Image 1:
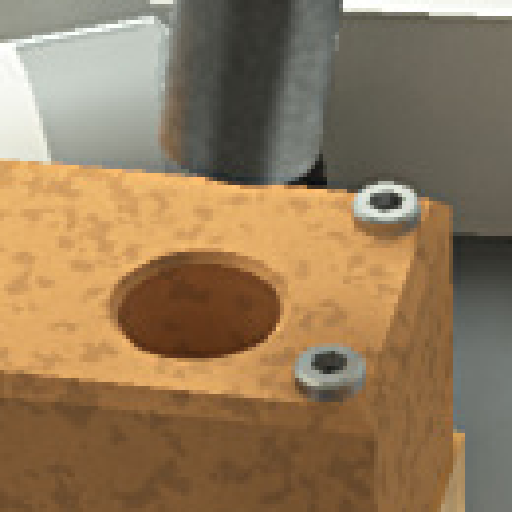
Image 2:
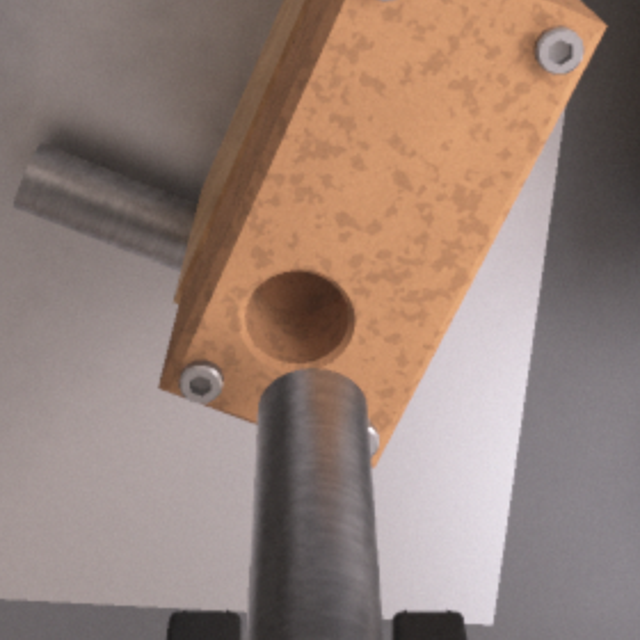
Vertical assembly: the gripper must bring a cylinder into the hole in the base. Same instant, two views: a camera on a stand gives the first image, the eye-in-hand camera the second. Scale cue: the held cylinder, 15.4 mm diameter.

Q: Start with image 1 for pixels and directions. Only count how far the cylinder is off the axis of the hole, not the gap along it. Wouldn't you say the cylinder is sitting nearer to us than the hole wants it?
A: No
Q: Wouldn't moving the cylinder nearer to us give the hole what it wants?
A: Yes
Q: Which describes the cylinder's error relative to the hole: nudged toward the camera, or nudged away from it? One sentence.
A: It's nudged away from the camera.
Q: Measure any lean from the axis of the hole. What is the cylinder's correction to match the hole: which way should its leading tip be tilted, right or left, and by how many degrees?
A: Right, 10.6 degrees
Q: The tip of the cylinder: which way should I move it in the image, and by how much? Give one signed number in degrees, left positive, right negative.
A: -10.6°
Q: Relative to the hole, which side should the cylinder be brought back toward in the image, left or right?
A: Left
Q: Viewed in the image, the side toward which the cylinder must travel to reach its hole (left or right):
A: Left
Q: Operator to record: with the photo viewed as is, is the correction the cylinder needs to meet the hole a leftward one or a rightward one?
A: Leftward
